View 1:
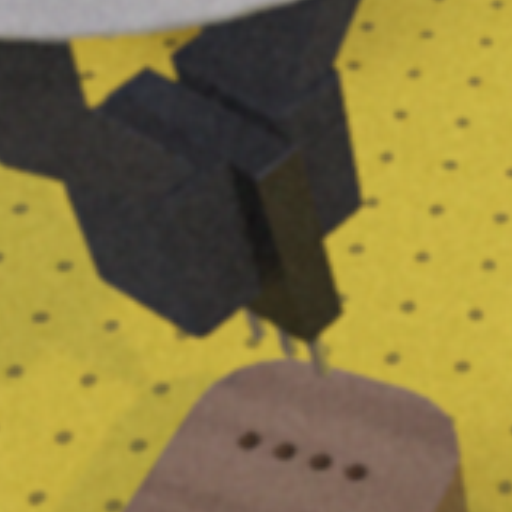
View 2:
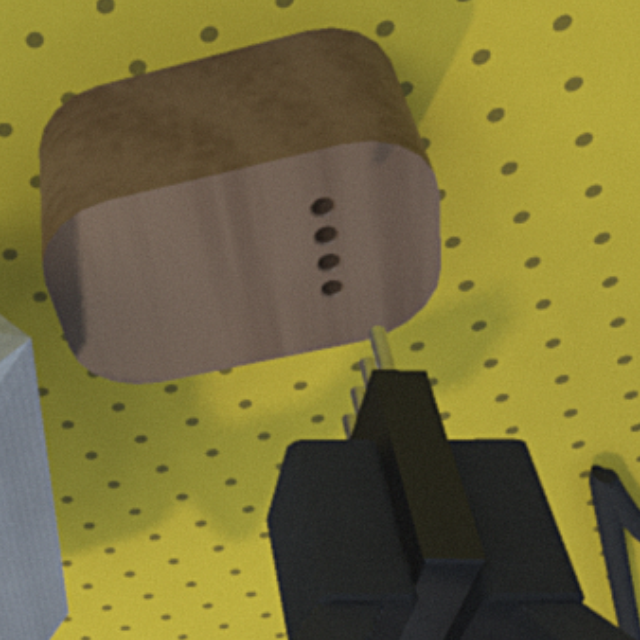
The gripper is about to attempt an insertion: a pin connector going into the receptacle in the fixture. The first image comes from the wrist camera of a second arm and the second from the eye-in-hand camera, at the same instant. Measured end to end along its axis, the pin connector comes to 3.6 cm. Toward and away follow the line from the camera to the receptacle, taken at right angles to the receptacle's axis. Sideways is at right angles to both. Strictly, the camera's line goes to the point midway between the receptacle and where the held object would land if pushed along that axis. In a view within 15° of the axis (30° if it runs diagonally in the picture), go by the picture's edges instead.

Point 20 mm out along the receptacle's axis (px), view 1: (277, 361)
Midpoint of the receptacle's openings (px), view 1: (302, 455)
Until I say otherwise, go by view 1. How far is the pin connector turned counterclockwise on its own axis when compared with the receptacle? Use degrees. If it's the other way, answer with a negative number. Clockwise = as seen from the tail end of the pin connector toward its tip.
-17
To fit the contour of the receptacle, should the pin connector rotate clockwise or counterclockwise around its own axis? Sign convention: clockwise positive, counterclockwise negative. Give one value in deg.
-17
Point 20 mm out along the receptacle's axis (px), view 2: (355, 353)
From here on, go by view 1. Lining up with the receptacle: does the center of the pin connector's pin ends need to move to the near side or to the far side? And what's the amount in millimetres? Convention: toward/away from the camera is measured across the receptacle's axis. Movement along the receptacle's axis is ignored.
Far side, 0.2 mm
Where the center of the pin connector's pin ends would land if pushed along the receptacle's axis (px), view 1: (305, 455)
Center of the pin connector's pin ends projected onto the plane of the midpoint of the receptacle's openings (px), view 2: (328, 251)
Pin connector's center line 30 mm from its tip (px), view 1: (214, 162)
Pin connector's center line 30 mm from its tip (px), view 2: (413, 573)
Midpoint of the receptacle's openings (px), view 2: (327, 249)
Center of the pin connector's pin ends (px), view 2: (362, 376)
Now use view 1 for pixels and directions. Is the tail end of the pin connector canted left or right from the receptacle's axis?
Left
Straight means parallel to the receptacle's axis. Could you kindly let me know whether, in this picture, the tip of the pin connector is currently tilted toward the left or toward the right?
The tip is tilted toward the right.
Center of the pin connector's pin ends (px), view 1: (274, 342)
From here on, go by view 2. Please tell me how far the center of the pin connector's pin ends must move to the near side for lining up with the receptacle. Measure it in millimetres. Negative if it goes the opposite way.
+0.4
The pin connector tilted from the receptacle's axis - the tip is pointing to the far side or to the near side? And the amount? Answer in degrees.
Far side, 2°
